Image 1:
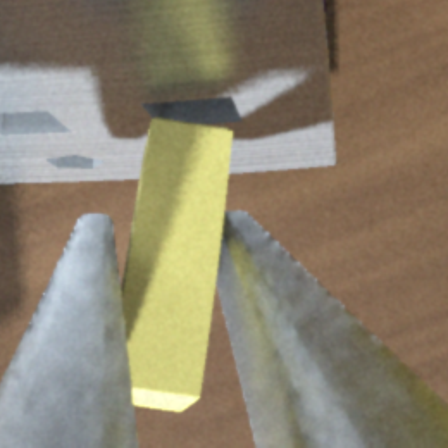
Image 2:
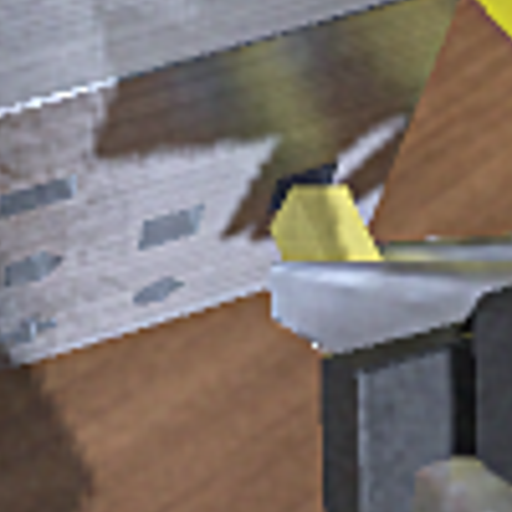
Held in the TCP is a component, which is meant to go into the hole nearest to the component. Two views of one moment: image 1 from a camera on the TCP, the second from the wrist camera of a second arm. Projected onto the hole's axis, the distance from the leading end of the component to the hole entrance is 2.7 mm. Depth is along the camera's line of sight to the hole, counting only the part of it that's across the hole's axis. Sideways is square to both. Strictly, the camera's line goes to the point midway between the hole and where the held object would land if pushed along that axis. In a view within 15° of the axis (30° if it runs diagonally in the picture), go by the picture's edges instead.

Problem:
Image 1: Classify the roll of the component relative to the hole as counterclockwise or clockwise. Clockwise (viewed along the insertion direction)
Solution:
clockwise
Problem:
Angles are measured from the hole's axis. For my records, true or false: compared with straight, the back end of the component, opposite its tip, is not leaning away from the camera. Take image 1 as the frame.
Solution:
True
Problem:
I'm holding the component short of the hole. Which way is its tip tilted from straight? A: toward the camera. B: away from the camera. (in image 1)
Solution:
B
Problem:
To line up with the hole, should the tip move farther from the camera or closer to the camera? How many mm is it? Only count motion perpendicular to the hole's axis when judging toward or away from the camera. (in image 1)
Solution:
closer, 0.1 mm
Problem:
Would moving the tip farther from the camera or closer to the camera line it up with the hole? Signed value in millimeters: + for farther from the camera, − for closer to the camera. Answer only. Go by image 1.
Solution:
-0.1
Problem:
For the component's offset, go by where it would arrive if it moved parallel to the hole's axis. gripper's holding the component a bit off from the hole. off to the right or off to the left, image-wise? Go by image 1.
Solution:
to the left
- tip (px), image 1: (187, 138)
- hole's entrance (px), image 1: (193, 113)
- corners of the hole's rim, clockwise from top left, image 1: (140, 103), (231, 96), (242, 121), (159, 127)
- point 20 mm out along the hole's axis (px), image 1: (194, 299)
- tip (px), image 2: (306, 205)
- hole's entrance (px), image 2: (303, 187)
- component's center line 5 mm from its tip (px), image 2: (319, 232)
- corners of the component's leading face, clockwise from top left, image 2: (293, 186), (340, 186), (319, 223), (272, 223)
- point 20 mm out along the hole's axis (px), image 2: (363, 312)
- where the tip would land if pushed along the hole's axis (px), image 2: (298, 188)
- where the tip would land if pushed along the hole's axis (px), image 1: (186, 113)
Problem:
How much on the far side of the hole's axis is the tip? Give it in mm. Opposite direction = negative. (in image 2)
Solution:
-0.3
